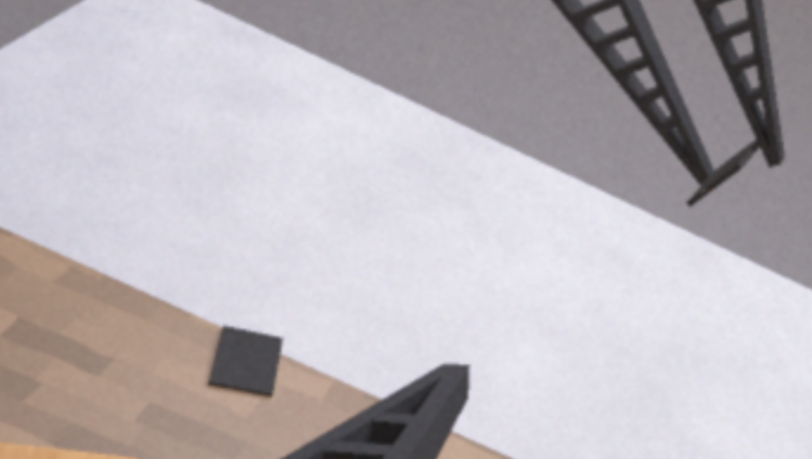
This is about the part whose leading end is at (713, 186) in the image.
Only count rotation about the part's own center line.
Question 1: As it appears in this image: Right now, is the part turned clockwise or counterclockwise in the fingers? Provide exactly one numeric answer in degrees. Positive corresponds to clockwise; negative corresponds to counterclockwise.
-18

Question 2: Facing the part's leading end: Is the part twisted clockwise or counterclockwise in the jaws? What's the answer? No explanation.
Counterclockwise
